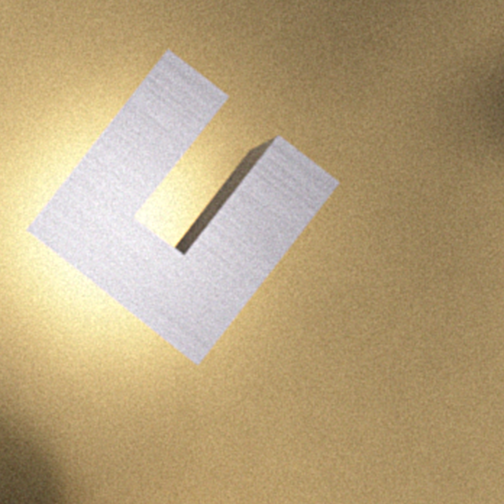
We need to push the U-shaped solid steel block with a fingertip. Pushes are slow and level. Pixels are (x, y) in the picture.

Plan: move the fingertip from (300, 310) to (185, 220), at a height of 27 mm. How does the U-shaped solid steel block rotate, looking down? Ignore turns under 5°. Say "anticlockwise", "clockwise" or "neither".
neither
